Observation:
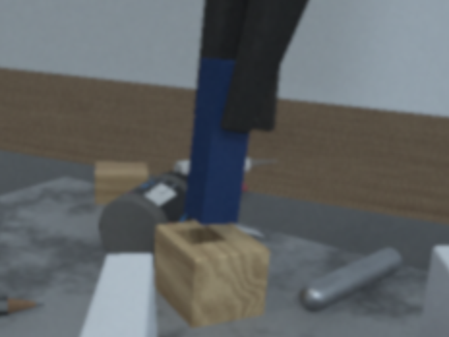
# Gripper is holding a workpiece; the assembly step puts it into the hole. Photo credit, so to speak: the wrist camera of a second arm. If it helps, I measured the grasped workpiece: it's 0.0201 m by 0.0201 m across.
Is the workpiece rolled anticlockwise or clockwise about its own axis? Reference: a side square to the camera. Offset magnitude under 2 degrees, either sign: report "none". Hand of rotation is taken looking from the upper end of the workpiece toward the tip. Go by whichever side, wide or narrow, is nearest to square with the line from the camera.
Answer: Anticlockwise
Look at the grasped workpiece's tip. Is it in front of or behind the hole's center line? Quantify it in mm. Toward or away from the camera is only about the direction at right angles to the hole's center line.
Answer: Unclear from this view: probably between 10 mm in front and 2 mm behind. I'd look again from closer, or from another side.
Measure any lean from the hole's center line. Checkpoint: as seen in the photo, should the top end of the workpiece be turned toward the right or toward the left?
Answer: left
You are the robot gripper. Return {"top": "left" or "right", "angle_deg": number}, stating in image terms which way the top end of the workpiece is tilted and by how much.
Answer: {"top": "right", "angle_deg": 3}
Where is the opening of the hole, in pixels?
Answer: (200, 235)
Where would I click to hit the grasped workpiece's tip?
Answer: (210, 217)
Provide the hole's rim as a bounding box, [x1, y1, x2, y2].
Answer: [173, 226, 227, 245]
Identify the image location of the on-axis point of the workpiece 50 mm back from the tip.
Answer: (222, 118)
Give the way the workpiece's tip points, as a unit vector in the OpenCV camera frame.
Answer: [-0.10, 0.95, 0.29]
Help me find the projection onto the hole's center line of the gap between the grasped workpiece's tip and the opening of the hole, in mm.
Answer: 10 mm
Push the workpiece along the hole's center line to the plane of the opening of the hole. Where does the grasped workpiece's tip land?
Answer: (209, 237)
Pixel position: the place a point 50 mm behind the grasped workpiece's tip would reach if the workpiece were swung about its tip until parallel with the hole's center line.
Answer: (216, 119)
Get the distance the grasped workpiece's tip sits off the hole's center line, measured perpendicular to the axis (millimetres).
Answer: 5 mm
